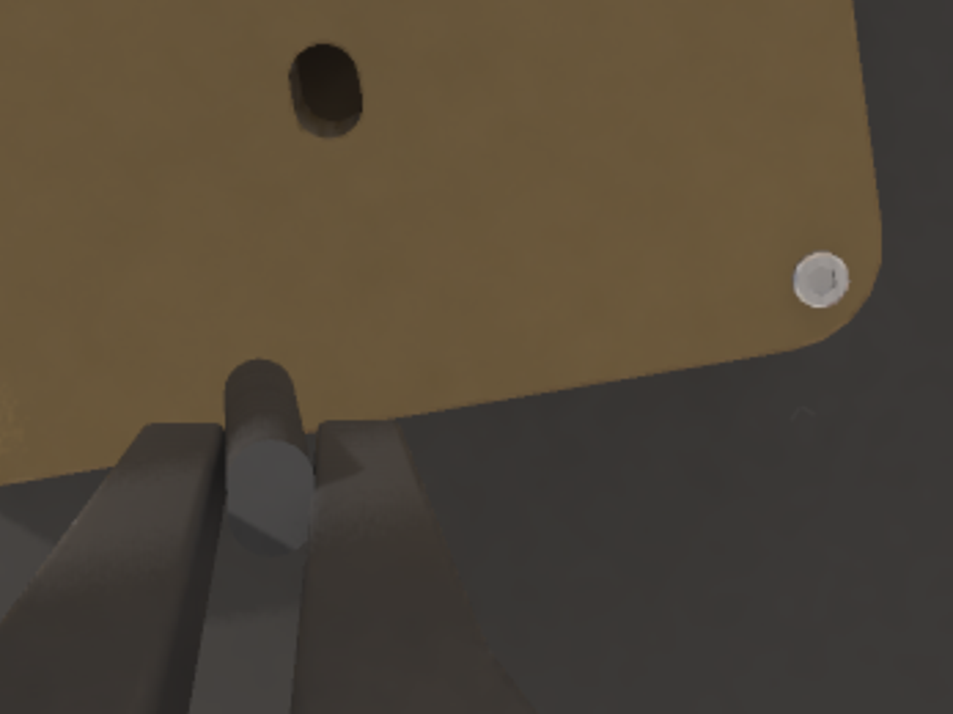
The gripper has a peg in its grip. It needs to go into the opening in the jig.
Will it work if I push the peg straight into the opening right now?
No. Tilt the peg's back end 5° left and 3° down in the image, pivoting on its tip. Turn it 9° counterclockwise, as seen from its back end. Move the peg 0.0046 m right and 0.0217 m up in the image. Then guide it straight in.

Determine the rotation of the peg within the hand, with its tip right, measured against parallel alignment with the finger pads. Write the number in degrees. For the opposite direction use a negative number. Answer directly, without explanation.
-4
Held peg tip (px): [259, 406]
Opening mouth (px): [325, 91]
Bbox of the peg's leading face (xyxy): [224, 359, 295, 453]
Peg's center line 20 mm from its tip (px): [266, 459]
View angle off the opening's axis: 5°
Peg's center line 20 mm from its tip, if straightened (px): [239, 475]
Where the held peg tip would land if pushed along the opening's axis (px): [271, 368]
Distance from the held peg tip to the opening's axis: 0.0222 m
